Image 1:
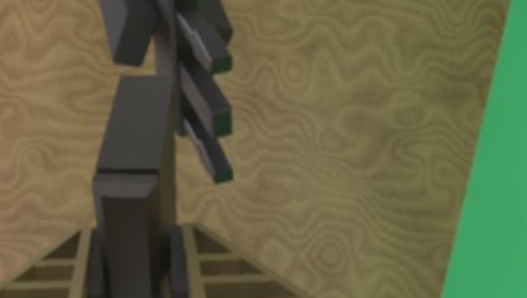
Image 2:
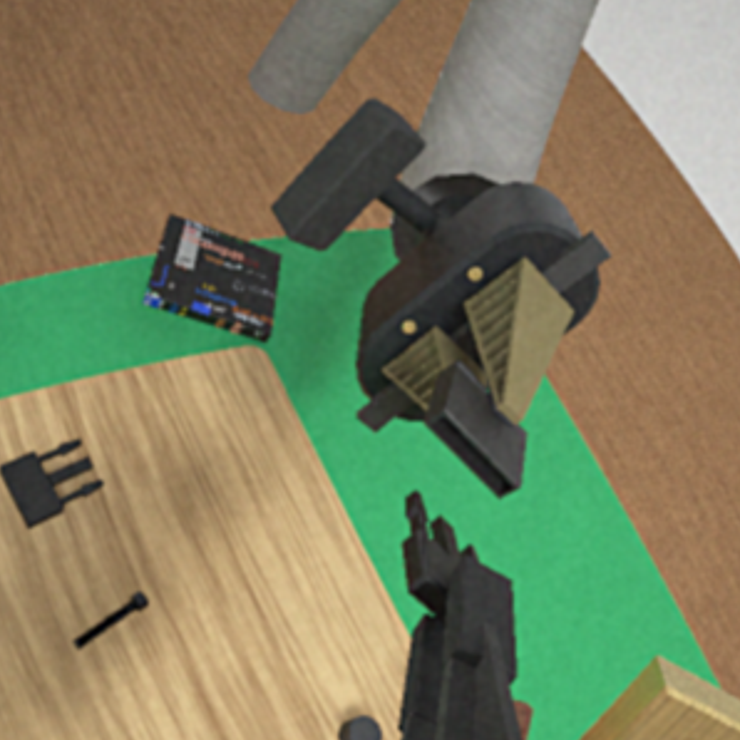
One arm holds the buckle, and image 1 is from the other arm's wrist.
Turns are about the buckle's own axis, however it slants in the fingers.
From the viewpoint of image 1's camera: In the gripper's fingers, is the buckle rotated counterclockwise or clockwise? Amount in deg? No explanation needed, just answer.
21° counterclockwise
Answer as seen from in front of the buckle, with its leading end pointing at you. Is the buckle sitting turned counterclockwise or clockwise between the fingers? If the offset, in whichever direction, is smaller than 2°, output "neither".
Counterclockwise
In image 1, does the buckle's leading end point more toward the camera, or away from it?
Toward
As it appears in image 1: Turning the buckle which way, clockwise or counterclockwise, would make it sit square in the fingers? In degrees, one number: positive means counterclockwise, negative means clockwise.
-21
